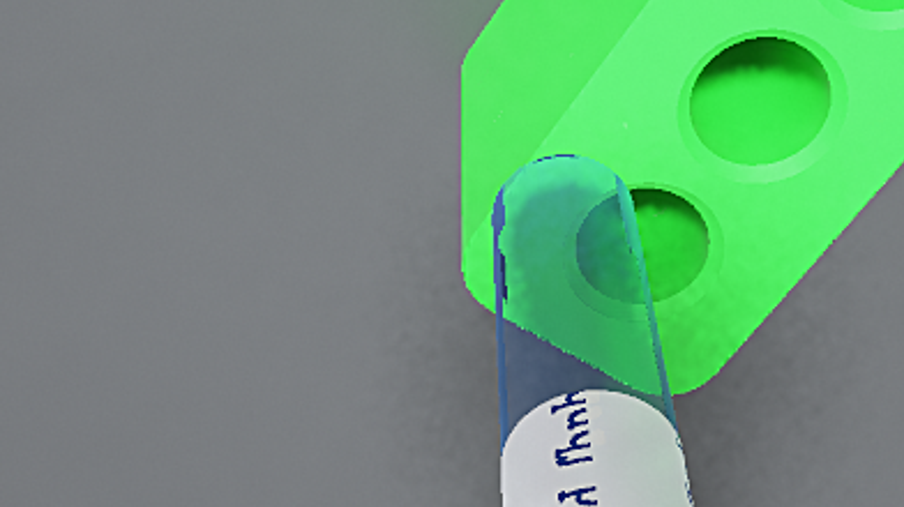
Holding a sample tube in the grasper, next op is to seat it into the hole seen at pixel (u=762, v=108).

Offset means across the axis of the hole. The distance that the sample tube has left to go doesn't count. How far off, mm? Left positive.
26.2 mm
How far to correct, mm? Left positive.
-26.2 mm
